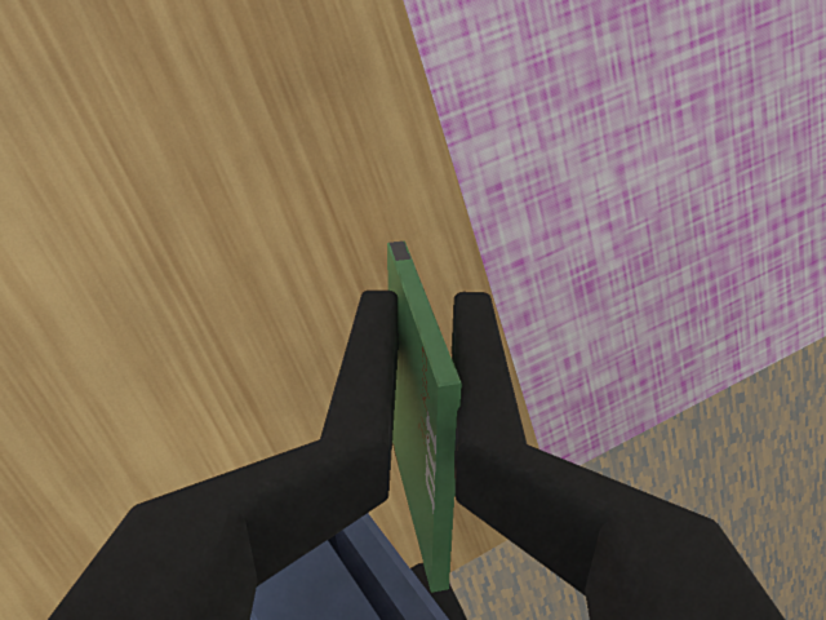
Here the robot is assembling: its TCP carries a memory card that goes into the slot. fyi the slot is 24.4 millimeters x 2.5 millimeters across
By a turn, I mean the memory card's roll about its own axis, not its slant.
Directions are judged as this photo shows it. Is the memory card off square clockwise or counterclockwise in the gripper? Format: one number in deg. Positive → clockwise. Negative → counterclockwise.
-14

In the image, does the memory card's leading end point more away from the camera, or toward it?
away
